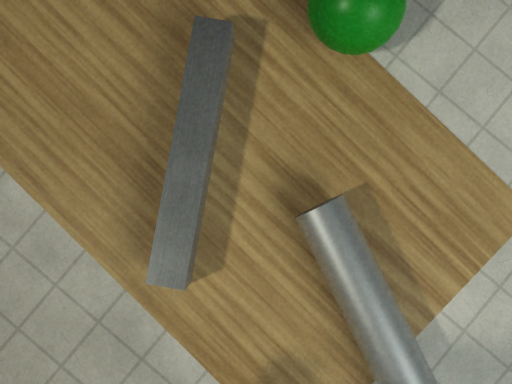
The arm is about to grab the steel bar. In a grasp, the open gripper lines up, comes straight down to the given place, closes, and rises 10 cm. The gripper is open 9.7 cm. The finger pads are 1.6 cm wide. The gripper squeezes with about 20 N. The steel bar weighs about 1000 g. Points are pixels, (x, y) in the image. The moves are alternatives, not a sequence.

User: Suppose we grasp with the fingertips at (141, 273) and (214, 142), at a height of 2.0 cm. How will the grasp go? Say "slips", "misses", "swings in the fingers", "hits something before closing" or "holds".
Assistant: hits something before closing

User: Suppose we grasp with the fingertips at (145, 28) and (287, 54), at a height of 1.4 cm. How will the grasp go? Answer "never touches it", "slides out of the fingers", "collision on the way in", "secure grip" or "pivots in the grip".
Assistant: pivots in the grip

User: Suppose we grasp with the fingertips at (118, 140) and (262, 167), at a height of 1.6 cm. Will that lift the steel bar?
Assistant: Yes
